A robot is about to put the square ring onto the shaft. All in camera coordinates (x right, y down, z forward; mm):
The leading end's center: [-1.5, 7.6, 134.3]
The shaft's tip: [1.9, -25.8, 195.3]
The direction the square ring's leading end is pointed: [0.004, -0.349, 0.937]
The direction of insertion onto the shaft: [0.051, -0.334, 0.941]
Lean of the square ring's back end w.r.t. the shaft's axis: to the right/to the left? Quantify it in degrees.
Right, 3°

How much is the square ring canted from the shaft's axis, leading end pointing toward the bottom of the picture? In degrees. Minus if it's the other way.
-1

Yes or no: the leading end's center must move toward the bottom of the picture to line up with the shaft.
No

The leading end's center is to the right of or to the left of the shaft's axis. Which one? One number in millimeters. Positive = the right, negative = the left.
0.1
